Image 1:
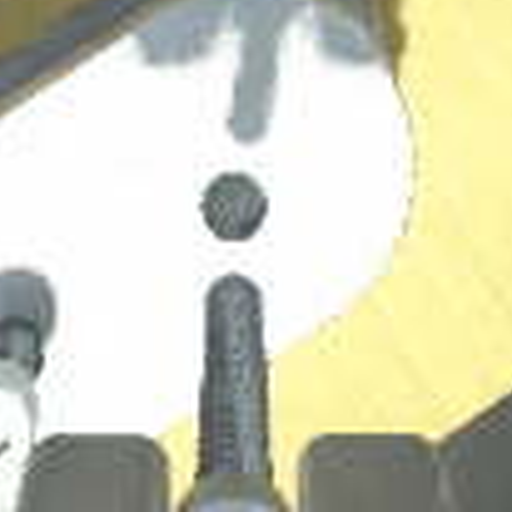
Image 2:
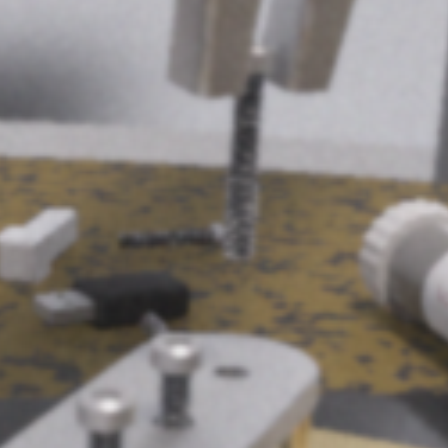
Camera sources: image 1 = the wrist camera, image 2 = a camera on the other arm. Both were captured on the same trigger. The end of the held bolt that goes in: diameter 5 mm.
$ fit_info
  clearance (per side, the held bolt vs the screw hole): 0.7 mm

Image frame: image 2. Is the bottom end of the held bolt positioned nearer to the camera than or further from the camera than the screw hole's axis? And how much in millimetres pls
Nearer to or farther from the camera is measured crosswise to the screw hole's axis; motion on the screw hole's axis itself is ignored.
further, 0.4 mm
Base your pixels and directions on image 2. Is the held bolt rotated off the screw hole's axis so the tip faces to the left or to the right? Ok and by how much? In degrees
right, 0.2 degrees
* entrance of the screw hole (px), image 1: (233, 207)
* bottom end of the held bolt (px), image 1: (234, 303)
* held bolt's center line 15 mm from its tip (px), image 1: (234, 407)
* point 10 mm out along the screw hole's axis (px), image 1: (233, 256)
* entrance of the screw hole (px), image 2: (231, 372)
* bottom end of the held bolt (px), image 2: (237, 255)
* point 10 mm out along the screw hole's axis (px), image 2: (235, 312)
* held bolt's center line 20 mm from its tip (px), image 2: (246, 130)
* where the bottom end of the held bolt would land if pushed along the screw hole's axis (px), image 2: (229, 371)
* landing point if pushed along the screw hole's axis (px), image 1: (234, 202)
